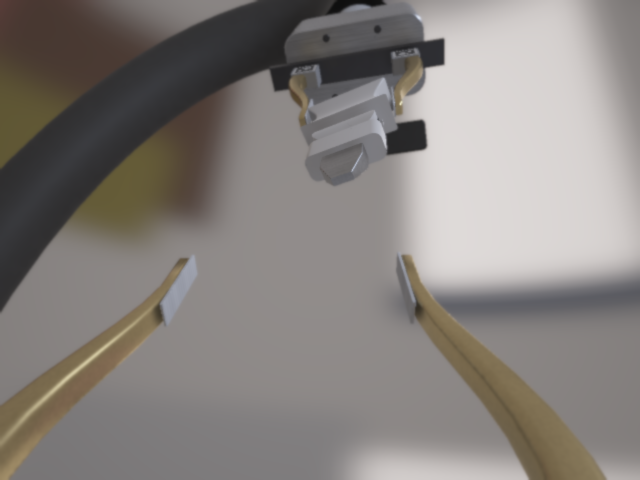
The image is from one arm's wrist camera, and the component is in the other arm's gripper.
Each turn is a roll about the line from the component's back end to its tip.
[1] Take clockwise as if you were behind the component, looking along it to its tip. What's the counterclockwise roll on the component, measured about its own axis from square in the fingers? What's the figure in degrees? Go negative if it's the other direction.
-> -13
